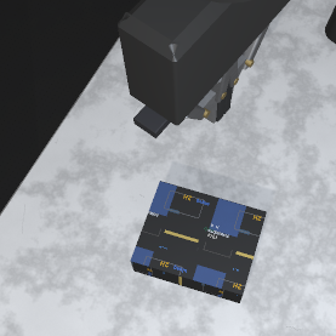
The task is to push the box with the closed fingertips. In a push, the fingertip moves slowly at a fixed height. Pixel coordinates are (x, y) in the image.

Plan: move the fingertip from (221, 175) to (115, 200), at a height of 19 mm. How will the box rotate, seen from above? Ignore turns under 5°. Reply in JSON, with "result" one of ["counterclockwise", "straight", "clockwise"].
{"result": "counterclockwise"}
